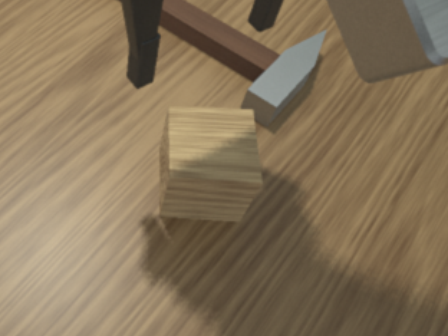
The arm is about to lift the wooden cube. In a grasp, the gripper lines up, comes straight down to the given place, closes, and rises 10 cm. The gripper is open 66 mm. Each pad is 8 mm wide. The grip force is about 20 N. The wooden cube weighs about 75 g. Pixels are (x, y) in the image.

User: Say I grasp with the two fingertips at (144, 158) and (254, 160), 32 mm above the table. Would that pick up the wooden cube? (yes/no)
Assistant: yes
